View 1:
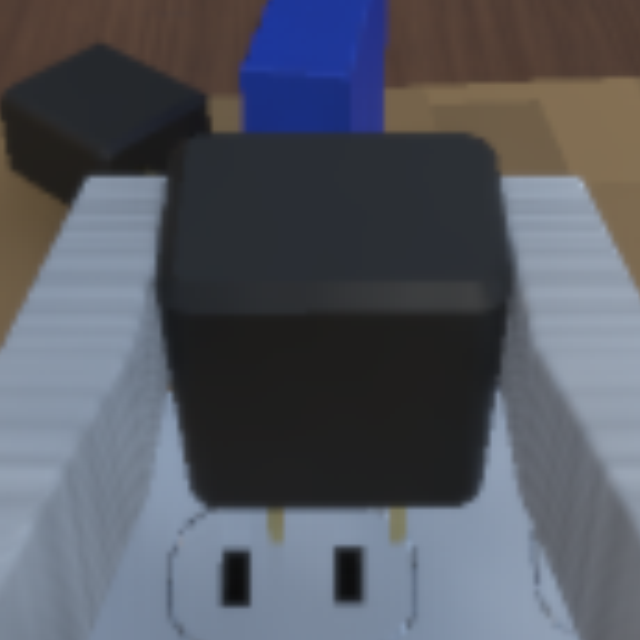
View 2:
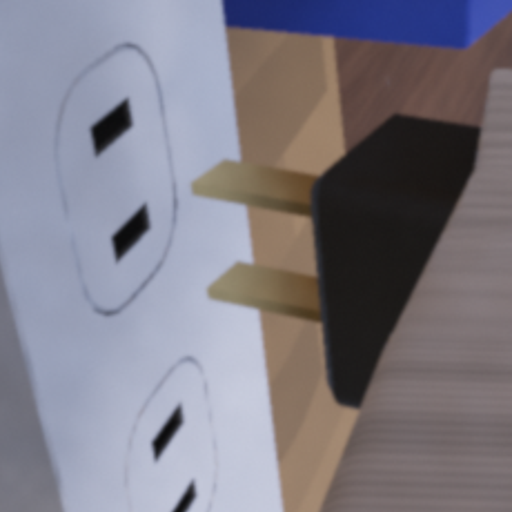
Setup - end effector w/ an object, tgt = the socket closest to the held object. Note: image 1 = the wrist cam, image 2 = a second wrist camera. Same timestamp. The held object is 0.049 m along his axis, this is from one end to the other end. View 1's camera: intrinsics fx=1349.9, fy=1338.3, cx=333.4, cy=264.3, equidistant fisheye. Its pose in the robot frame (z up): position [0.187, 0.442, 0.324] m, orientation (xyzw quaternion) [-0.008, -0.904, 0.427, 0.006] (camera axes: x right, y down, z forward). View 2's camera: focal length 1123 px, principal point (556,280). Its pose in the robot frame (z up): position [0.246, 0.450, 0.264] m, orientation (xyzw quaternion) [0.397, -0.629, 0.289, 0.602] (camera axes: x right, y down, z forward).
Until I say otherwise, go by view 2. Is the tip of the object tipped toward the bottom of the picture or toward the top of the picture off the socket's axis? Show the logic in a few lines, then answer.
Tip at (213,229)
20 mm back along its center line: (380,261)
If it were straight, that would be at (391,249)
The difference has a component of 12.8 px toward the bottom of the picture
At about 9.43 px/mm, that's 12.8 / 9.43 = 1.4 mm
Its tail end leans asin(1.4 / 20) = 4° that way, so its tip points toward the top of the picture
=> up
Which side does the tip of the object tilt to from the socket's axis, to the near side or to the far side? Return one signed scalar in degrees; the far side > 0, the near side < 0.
8
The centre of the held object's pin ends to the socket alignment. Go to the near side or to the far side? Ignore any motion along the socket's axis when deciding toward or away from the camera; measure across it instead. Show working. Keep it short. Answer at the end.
View 2: tip at (213,229), socket at (122,180)
View 1: tip at (336,520), socket at (292,576)
Let g be the gap along the axis, d the offset away from view 2's camera, and s the offset downward in view 2
s ≈ 4.1 mm
In view 2 it looks 9.7 mm out along the axis: 0.89 g + 0.46 d - 0.01 s = 9.7
In view 1 it looks 4.9 mm across the axis (right is positive): 0.53 d + 0.85 s = 4.9
Solving: g = 9.6 mm, d = 2.7 mm
=> near side
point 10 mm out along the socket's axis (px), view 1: (290,520)
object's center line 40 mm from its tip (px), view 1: (333,278)
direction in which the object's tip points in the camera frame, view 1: [0.01, 0.66, 0.75]
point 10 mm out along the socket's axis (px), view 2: (211,190)
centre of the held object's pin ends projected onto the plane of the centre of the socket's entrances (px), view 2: (131,219)
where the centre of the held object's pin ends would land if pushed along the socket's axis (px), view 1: (336,573)
